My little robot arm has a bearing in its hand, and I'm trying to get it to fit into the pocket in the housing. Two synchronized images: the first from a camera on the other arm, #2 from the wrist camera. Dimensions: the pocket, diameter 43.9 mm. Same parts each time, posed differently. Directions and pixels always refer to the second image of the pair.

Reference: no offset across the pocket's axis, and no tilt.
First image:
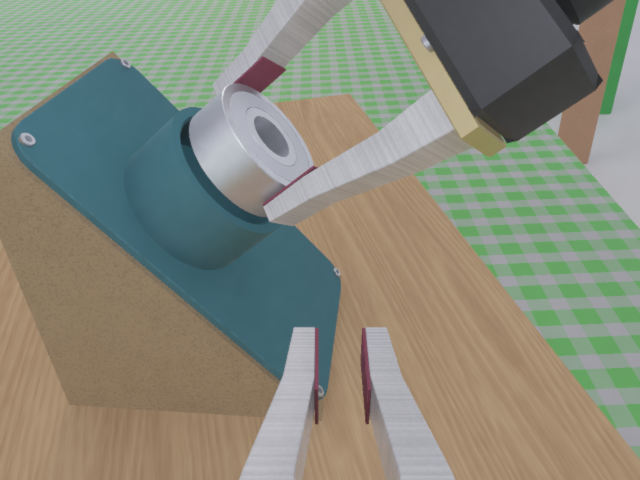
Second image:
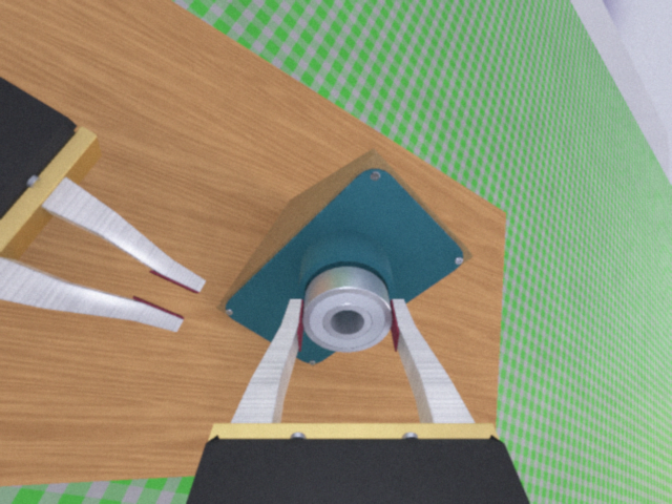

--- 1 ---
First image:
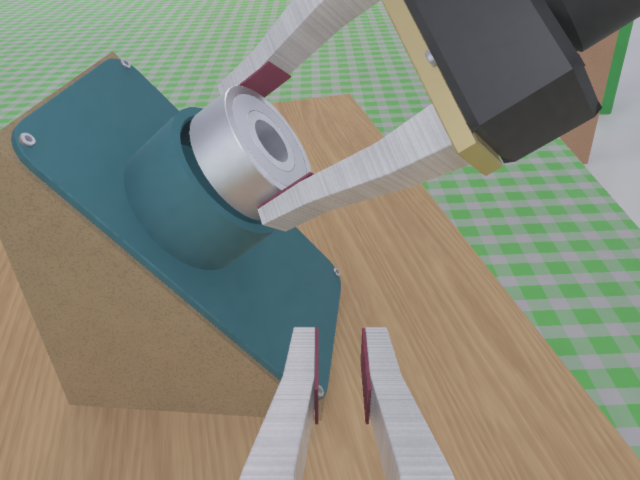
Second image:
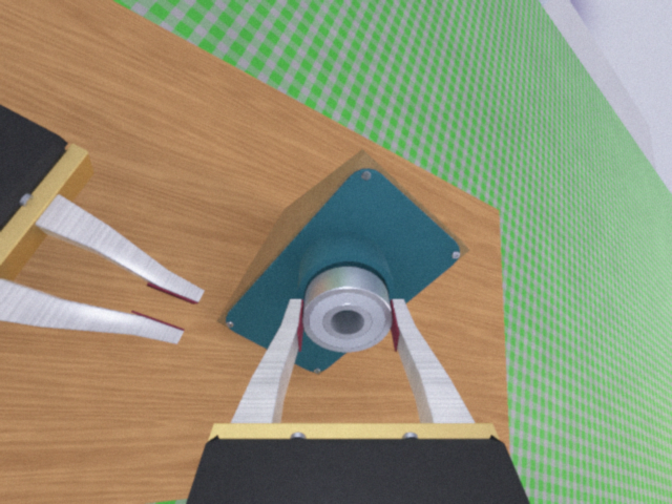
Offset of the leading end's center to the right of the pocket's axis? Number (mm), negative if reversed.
-0.1
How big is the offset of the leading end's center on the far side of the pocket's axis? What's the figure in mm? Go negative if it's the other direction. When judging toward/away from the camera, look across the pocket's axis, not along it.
0.0
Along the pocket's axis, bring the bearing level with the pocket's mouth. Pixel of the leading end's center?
(346, 297)

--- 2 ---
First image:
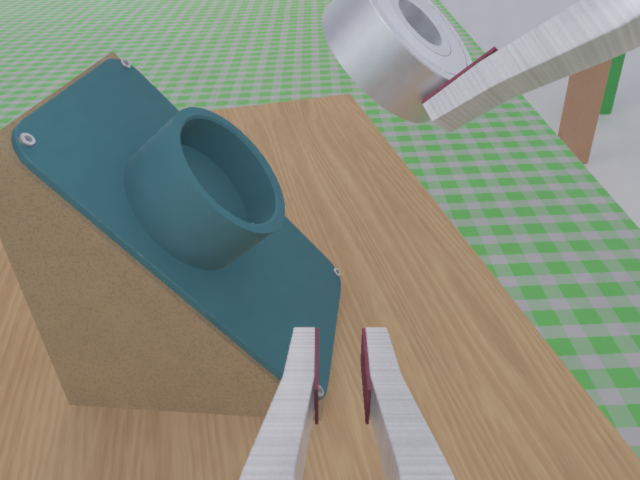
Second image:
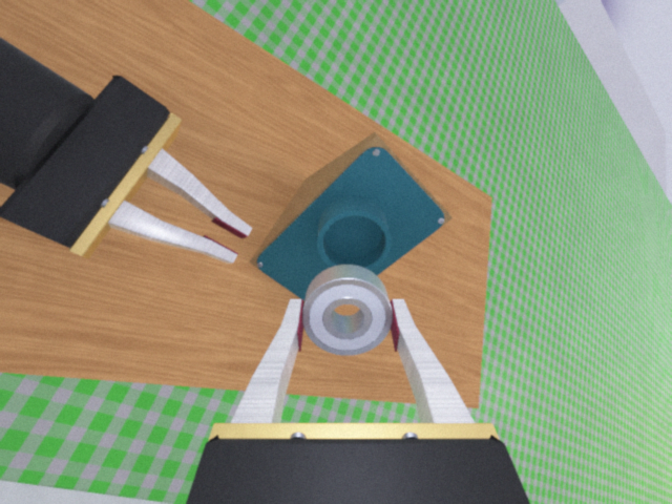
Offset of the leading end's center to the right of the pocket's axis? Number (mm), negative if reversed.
-6.9
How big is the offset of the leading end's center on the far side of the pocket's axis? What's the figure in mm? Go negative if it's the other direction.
-4.7
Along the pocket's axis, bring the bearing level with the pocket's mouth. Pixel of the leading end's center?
(343, 239)

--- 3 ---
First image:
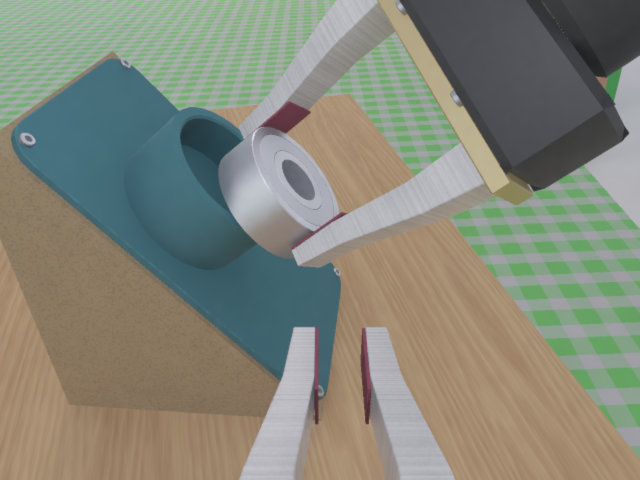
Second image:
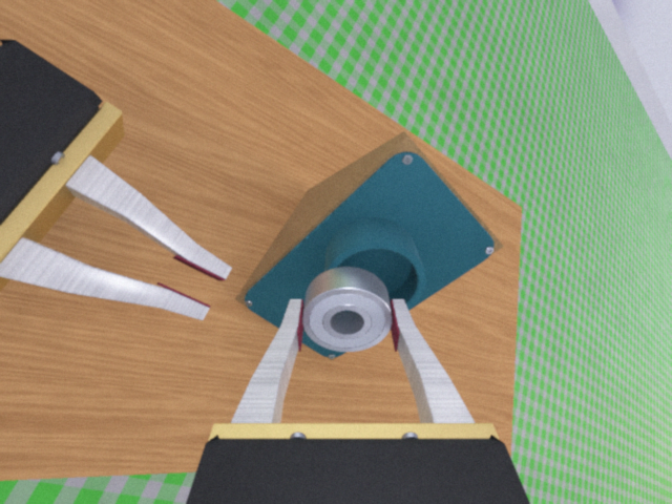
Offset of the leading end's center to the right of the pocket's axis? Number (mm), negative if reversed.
-15.0
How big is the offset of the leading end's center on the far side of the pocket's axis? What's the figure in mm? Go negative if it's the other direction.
7.2
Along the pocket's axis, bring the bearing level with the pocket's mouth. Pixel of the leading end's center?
(346, 298)
